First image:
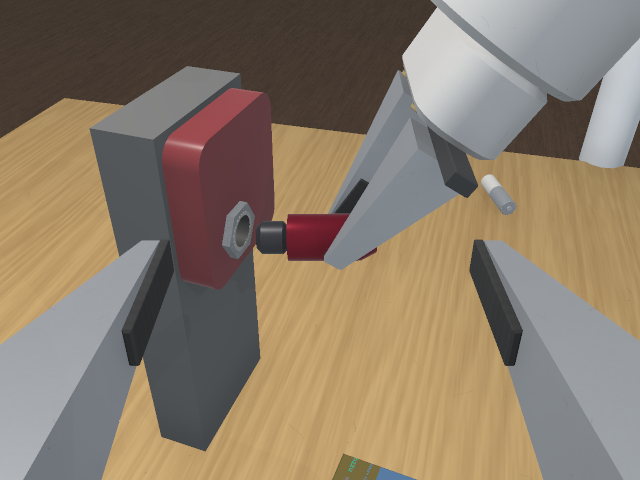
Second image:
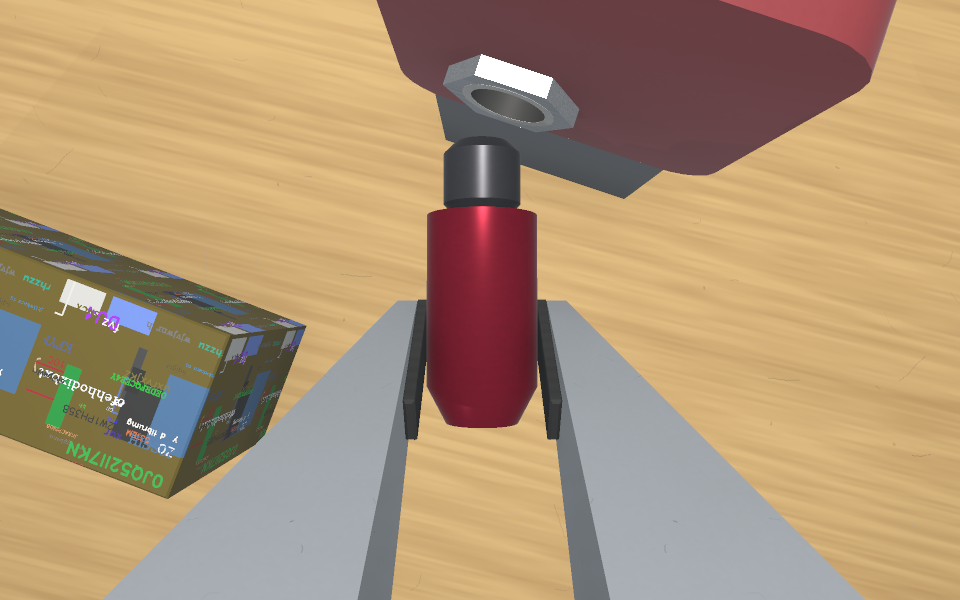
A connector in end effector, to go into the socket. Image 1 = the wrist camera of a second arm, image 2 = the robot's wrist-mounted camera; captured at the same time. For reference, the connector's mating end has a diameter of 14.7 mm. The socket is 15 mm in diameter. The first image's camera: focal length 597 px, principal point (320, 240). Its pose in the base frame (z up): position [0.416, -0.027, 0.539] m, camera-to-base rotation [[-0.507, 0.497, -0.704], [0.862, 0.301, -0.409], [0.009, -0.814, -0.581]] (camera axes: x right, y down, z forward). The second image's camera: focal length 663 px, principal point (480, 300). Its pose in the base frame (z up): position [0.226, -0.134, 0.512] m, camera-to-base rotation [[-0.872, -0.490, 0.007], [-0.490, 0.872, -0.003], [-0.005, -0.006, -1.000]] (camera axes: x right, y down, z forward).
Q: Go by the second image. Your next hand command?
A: Swing the connector's rear end 18° left and 3° away from the camera, pivoting on its leading end. Move the connector 2.4 mm right. Then slide it straight in.
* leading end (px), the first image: (257, 237)
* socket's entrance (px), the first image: (242, 231)
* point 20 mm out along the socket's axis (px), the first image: (283, 239)
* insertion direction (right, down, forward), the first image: [-0.94, -0.20, 0.27]
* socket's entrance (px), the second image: (507, 106)
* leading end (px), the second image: (481, 143)
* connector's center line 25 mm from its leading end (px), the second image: (482, 273)
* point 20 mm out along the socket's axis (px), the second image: (474, 204)
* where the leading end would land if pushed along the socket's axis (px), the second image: (495, 102)
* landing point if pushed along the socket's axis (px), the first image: (240, 233)
